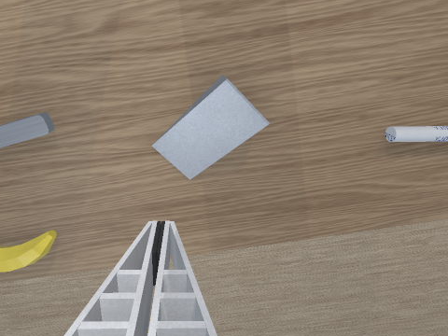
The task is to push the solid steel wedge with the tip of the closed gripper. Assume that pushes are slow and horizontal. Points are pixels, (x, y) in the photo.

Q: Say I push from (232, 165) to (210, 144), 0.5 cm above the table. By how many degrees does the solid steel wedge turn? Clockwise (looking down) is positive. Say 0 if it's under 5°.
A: 21
